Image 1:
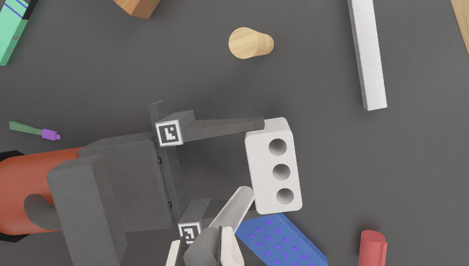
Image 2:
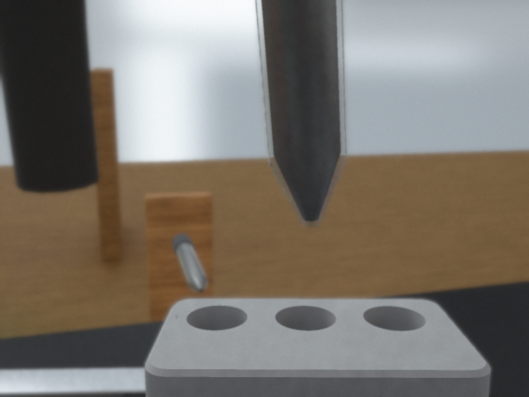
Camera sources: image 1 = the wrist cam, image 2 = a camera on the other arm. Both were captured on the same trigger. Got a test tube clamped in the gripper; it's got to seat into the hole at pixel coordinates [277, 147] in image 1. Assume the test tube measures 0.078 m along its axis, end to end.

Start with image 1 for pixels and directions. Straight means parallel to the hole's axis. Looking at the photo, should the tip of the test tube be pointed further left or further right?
It should be pointed further left.
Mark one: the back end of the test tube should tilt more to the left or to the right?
right
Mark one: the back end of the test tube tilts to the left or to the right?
left
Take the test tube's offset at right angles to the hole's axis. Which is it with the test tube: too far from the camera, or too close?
Too far from the camera, 18.4 mm.
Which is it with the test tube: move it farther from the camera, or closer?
Move it closer to the camera, 18.4 mm.
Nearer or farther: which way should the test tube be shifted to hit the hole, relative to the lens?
Nearer
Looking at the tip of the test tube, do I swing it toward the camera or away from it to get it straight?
Toward
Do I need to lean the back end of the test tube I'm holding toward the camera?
No.
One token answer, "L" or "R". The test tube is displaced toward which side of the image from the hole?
L
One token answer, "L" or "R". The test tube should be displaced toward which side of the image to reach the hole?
R
